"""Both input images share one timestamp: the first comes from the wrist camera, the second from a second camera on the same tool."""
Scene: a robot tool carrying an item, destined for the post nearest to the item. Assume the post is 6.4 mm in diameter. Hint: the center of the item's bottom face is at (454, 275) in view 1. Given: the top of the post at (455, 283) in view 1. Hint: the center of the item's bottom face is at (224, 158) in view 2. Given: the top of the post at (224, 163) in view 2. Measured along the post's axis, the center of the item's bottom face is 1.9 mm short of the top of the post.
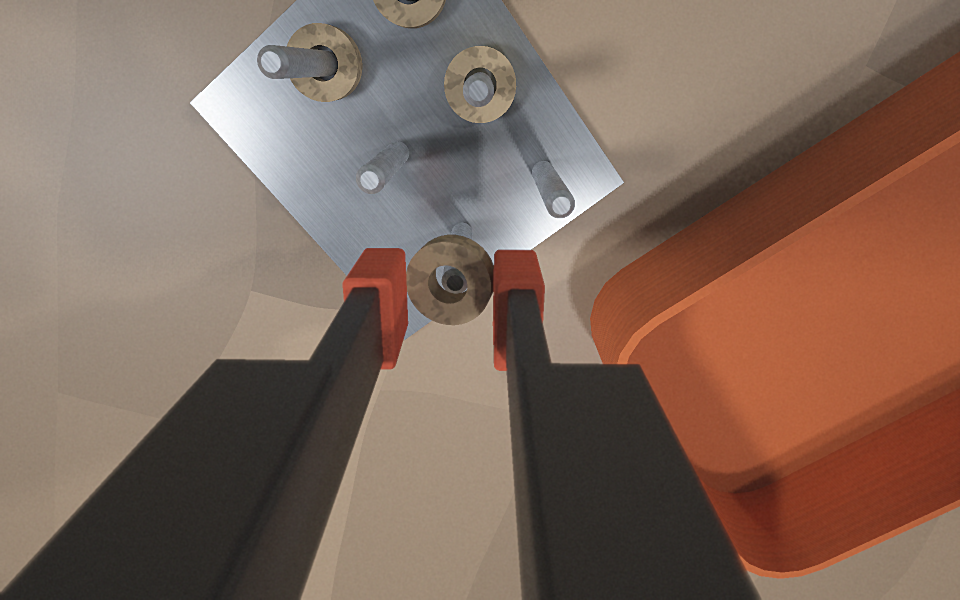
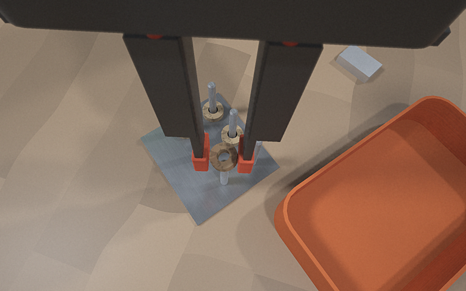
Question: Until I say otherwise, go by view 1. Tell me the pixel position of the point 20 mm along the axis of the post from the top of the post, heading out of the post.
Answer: (450, 318)
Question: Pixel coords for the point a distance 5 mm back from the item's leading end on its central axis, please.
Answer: (449, 282)
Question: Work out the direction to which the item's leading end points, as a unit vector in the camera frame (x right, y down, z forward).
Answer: [0.20, -0.38, 0.90]
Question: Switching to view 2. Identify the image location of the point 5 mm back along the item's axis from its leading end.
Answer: (223, 156)
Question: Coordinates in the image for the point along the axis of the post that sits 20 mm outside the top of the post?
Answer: (224, 152)
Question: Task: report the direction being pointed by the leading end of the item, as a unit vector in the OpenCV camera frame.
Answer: [0.16, 0.39, 0.91]
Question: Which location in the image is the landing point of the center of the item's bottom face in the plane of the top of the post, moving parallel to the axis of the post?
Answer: (224, 159)
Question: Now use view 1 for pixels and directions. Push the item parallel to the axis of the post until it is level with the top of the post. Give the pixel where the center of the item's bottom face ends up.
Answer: (455, 272)
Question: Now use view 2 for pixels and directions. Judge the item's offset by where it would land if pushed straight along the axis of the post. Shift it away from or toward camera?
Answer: Toward
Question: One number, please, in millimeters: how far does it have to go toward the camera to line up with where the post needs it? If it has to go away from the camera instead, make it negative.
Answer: +2.6 mm
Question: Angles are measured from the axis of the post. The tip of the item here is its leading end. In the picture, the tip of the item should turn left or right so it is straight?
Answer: left
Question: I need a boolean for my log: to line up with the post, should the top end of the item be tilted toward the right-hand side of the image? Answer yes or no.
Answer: yes
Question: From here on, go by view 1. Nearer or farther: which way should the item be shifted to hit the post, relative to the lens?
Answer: Farther
